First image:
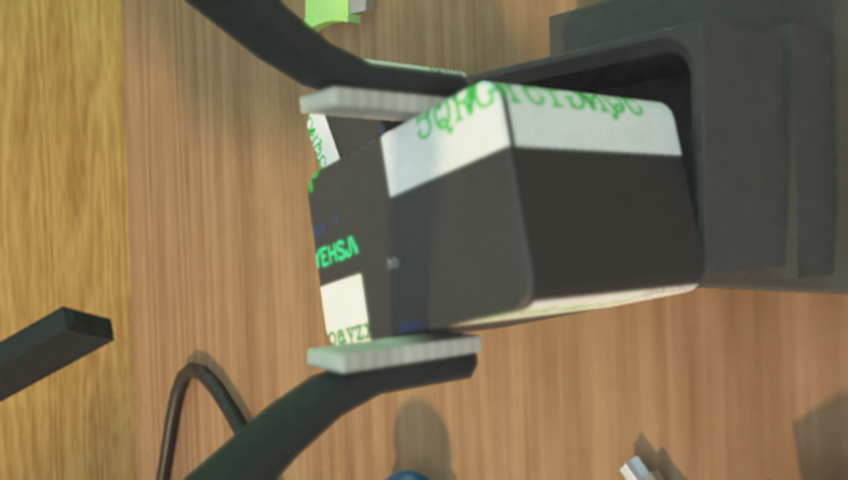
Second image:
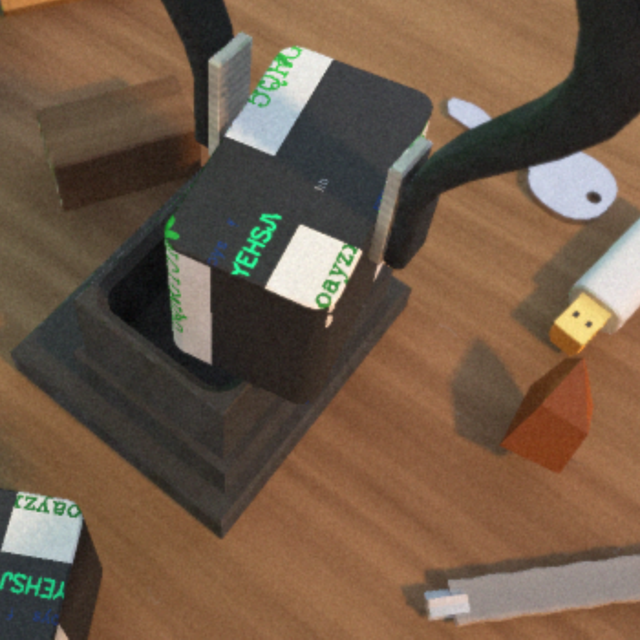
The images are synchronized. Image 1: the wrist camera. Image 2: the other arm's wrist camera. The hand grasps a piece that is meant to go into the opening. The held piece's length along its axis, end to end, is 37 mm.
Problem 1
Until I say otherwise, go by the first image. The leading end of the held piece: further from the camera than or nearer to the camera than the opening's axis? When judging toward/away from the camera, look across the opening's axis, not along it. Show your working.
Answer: The first image: leading end at (571, 225), opening at (561, 161)
The second image: leading end at (292, 275), opening at (239, 255)
Let g be the gap along the axis, d the offset away from the first image's camera, and s the offset downward in the first image
s ≈ 11.1 mm
In the first image it looks -2.2 mm out along the axis: 0.67 g + 0.74 d - 0.04 s = -2.2
In the second image it looks -3.7 mm out along the axis: 0.52 g - 0.65 d - 0.55 s = -3.7
Solving: g = 0.8 mm, d = -3.1 mm
Answer: Nearer

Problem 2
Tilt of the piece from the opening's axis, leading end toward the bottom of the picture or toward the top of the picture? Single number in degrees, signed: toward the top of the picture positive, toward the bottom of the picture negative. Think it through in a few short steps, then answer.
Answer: Leading end at (571, 225)
30 mm back along its center line: (434, 229)
If it were straight, that would be at (434, 229)
The difference has a component of 0.0 px toward the bottom of the picture
At about 6.73 px/mm, that's 0.0 / 6.73 = 0.0 mm
Its rear end leans asin(0.0 / 30) = 0° that way
Answer: 0

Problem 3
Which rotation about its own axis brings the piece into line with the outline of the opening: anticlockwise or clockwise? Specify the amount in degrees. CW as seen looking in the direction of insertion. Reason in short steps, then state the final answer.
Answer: Across its leading end, its midline runs from (556, 145) to (586, 308)
Matched to the opening, that would run from (569, 142) to (573, 309)
So it's rolled about 12° anticlockwise
Answer: Clockwise, 12 degrees

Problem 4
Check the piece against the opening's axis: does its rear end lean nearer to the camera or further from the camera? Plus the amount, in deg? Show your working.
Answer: Leading end at (571, 225)
30 mm back along its center line: (434, 229)
If it were straight, that would be at (434, 229)
The difference has a component of 0.0 px nearer to the camera
At about 4.27 px/mm, that's 0.0 / 4.27 = 0.0 mm
Its rear end leans asin(0.0 / 30) = 0° that way
Answer: 0 degrees

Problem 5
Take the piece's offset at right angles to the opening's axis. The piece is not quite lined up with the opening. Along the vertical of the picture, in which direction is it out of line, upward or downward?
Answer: Downward

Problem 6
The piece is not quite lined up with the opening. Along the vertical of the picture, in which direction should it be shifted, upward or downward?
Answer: Upward

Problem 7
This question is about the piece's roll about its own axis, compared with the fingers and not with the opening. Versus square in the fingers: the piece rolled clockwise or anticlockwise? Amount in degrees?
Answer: Anticlockwise, 12 degrees
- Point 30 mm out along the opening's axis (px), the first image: (426, 155)
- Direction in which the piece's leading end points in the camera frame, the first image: [0.78, -0.03, 0.62]
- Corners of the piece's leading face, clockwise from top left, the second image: (277, 163), (404, 214), (310, 409), (169, 343)
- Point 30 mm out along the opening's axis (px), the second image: (242, 164)
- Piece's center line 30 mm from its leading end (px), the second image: (303, 186)
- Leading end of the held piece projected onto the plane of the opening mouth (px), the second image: (292, 277)
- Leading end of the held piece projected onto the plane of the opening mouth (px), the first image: (574, 225)

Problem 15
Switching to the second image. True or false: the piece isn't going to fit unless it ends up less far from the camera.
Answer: False
